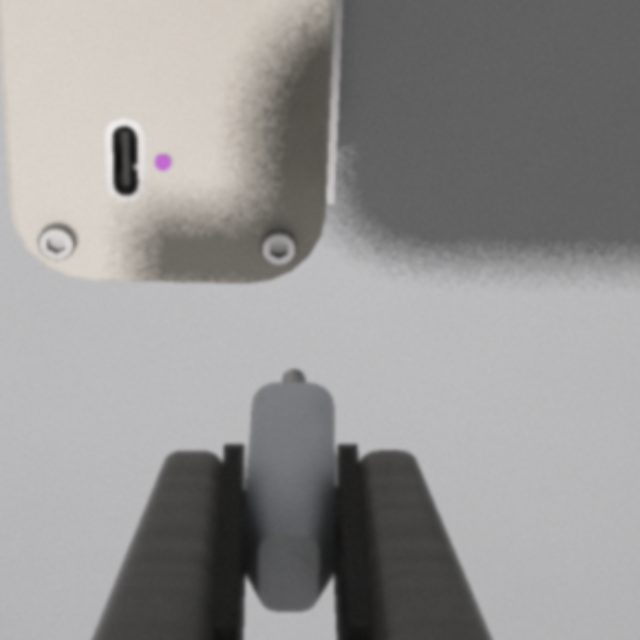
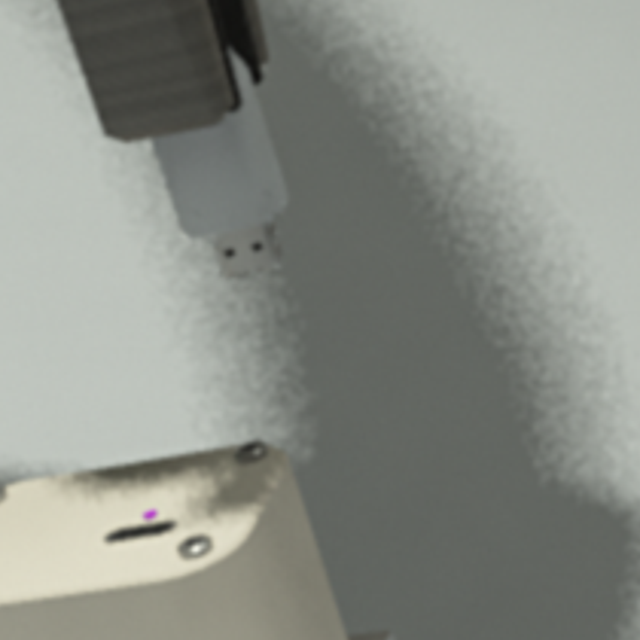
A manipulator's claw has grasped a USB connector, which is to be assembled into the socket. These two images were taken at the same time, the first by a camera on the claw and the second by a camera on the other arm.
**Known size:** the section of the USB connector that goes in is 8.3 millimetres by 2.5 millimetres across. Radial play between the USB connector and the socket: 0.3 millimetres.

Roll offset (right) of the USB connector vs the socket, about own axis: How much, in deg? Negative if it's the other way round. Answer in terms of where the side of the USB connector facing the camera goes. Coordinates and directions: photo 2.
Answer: 1

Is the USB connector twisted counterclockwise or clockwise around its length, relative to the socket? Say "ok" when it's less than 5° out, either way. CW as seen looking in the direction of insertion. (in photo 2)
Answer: ok

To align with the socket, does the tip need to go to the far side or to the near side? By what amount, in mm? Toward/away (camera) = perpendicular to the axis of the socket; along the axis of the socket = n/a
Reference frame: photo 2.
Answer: 11.2 mm to the near side

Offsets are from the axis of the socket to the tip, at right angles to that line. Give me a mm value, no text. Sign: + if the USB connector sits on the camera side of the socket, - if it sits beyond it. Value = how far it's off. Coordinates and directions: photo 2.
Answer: -11.2
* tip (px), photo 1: [293, 401]
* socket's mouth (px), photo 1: [125, 160]
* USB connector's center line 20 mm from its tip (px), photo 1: [290, 506]
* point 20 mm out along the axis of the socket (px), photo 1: [108, 231]
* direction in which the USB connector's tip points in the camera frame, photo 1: [-0.02, -0.45, 0.89]
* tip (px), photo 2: [253, 270]
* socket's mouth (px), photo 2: [140, 531]
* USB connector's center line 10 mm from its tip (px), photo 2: [229, 197]
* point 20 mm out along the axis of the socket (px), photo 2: [90, 389]
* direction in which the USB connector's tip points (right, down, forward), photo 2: [0.35, 0.87, 0.35]
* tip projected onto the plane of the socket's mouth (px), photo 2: [308, 441]
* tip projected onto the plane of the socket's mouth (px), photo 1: [291, 300]
